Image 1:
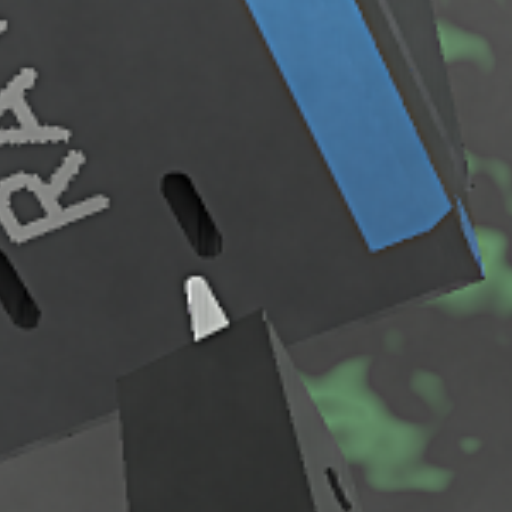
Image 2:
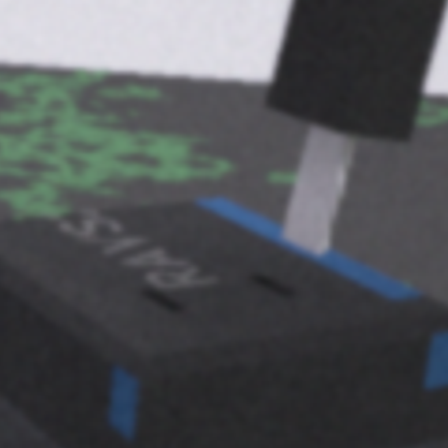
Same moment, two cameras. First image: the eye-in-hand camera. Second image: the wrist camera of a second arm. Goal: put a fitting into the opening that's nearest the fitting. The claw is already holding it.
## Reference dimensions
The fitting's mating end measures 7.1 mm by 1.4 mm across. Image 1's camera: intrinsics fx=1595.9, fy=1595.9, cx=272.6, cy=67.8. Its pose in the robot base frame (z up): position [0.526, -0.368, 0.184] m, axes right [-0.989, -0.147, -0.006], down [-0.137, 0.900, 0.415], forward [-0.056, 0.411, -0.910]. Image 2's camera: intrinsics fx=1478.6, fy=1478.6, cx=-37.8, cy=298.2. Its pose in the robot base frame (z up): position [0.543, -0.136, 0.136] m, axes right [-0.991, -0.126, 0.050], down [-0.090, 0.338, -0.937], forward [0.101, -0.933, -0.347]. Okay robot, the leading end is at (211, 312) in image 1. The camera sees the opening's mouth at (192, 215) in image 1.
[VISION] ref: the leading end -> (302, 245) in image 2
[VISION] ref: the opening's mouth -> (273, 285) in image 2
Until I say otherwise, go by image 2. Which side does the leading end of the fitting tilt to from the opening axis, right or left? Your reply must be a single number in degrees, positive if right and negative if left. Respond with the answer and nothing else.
-7.0

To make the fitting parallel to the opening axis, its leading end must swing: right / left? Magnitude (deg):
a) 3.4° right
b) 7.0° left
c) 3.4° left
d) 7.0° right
d

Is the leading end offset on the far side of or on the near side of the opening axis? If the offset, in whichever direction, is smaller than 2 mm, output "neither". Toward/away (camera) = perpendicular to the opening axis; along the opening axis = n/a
Near side

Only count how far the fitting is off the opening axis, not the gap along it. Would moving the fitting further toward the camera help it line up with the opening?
No

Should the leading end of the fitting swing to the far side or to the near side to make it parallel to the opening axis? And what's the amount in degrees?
Far side, 5.7°

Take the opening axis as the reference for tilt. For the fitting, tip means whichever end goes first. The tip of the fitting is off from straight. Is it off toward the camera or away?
toward

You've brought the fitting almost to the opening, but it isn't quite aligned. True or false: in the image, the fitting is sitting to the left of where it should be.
False

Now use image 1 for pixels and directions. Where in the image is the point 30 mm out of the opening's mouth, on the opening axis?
(165, 468)

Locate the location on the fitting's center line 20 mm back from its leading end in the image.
(244, 471)

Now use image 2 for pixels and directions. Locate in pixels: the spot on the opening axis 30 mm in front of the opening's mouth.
(305, 36)

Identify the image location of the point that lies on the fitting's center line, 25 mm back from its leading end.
(360, 31)

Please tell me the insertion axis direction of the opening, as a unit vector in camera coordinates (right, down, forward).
[-0.05, 0.94, 0.35]

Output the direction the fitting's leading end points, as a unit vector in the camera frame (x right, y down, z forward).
[-0.19, 0.94, 0.28]

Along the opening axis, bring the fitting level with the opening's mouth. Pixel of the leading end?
(295, 298)

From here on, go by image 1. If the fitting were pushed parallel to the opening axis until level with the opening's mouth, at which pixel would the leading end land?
(215, 265)

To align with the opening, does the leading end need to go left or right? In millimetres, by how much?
Left, 2 mm

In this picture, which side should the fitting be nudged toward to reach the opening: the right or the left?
It should be nudged toward the left.
